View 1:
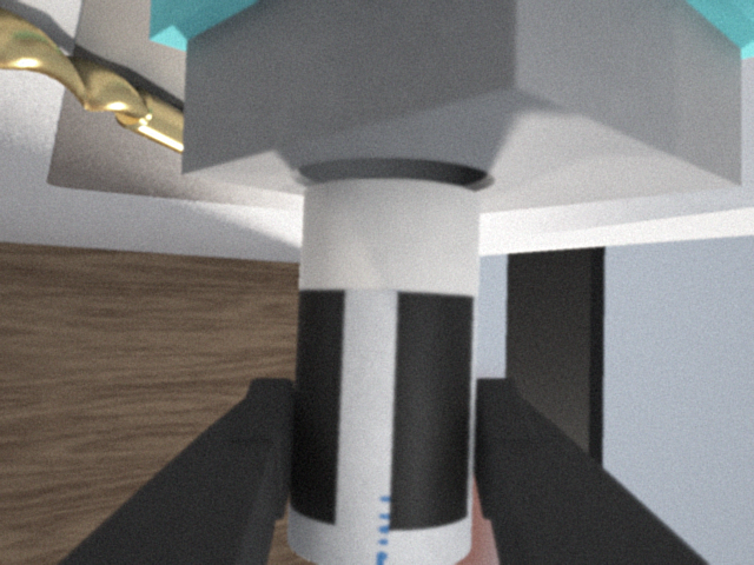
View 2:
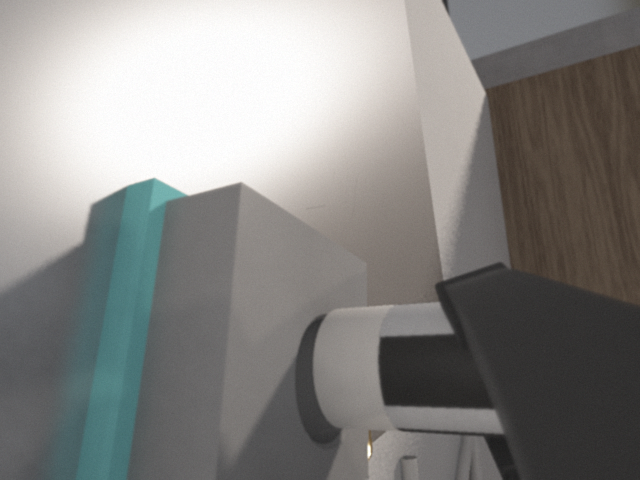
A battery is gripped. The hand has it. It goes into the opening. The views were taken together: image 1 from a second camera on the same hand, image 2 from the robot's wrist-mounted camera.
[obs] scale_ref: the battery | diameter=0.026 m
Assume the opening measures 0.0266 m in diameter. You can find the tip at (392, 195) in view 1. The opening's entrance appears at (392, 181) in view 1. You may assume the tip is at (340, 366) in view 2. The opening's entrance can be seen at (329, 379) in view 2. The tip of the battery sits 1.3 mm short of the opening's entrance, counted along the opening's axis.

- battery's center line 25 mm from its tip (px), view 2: (450, 365)

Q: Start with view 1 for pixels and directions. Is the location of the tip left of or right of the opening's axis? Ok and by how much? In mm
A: 0.0 mm
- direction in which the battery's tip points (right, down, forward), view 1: [0.04, -1.00, 0.06]
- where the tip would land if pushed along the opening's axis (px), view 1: (392, 186)
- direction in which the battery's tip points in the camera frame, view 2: [-0.87, 0.13, 0.48]
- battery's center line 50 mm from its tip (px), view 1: (379, 541)

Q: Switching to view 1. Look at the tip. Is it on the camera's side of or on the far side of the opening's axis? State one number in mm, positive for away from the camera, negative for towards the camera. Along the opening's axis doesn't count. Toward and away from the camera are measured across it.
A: 4.1

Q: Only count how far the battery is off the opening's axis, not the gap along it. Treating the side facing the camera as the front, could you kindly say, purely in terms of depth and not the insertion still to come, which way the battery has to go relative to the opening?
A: Toward the front
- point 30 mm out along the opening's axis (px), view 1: (386, 394)

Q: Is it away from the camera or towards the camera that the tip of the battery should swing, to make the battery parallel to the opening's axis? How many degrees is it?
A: towards, 1°

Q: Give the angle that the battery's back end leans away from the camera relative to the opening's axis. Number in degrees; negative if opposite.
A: -1
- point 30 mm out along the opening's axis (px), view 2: (466, 376)
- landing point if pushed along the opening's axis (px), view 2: (335, 366)

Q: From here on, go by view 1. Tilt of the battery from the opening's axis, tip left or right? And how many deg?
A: right, 1°

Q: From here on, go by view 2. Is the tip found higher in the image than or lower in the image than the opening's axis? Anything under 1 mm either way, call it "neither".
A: higher

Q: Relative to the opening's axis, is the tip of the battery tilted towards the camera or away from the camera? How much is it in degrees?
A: 0°
